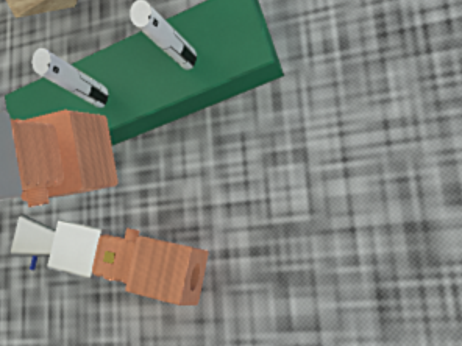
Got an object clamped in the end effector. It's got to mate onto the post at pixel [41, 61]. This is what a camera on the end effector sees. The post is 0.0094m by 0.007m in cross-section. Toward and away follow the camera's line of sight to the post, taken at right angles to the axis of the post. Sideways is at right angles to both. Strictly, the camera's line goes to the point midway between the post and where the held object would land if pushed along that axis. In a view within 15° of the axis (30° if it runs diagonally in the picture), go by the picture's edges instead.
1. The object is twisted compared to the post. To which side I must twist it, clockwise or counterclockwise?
Counterclockwise
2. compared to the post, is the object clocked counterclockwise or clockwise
clockwise
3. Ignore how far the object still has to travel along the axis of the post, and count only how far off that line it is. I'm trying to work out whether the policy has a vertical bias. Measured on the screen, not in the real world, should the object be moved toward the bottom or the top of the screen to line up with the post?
Top
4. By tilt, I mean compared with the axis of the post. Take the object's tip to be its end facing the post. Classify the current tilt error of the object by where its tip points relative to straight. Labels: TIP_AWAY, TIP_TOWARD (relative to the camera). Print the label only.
TIP_AWAY
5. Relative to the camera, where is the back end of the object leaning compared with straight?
Toward the camera
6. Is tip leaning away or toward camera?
away
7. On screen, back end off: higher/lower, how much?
Lower, 9.1°
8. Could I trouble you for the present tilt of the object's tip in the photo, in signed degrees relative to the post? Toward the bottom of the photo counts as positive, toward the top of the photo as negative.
-9.1°
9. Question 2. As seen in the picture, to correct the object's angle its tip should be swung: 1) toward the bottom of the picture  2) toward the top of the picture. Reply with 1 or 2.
1
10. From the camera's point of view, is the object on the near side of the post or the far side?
The near side.
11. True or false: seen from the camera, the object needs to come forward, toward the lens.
False
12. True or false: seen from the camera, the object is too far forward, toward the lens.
True
